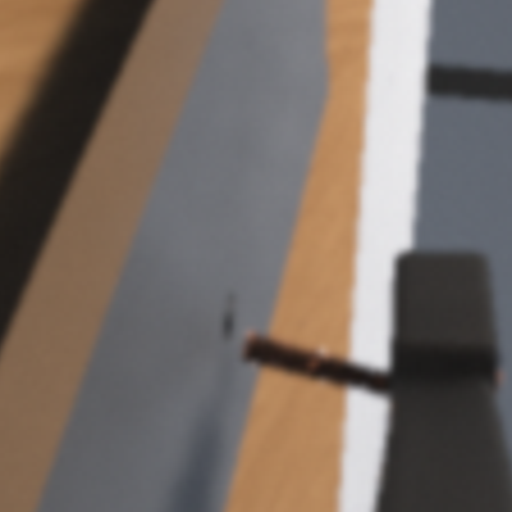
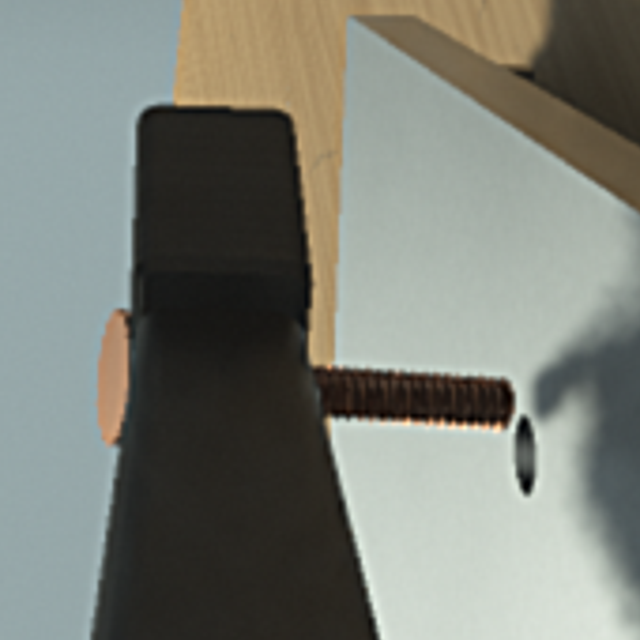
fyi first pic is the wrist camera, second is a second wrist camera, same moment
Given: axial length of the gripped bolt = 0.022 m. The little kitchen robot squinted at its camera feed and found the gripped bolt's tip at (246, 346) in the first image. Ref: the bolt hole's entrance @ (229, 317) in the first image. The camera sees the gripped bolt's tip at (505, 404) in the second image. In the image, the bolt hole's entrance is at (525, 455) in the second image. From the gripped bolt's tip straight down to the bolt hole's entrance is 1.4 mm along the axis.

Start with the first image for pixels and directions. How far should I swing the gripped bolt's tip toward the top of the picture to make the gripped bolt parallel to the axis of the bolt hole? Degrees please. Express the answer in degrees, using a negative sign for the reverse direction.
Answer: -9

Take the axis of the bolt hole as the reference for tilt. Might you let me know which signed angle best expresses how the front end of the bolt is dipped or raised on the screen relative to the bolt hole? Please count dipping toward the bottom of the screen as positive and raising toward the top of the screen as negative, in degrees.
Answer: -9°

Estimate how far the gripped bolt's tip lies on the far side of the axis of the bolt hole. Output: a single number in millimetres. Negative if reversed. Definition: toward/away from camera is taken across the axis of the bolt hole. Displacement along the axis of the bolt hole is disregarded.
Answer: 2.1

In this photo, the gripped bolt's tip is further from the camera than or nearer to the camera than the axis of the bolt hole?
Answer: Further
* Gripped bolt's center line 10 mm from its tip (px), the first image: (356, 376)
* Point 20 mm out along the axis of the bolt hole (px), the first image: (461, 341)
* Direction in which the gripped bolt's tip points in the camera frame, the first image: [-0.96, -0.25, 0.13]
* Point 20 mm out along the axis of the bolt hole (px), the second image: (162, 457)
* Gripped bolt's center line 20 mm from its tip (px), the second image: (149, 380)
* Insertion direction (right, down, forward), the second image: [1.00, 0.00, 0.04]
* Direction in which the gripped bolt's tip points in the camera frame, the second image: [0.98, 0.09, 0.18]
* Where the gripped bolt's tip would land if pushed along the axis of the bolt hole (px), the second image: (530, 404)
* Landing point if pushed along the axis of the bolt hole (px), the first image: (231, 344)

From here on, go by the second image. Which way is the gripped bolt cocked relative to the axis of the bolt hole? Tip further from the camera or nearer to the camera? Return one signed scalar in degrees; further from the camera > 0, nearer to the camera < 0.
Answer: 8

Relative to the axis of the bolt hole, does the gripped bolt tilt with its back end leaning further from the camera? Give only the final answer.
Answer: No

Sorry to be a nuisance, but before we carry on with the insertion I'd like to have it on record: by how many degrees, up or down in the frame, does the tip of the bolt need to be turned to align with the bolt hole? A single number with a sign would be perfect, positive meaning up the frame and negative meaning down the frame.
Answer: +4°

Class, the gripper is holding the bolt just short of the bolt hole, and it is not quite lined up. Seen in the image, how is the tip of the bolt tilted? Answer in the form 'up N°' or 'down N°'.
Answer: down 4°
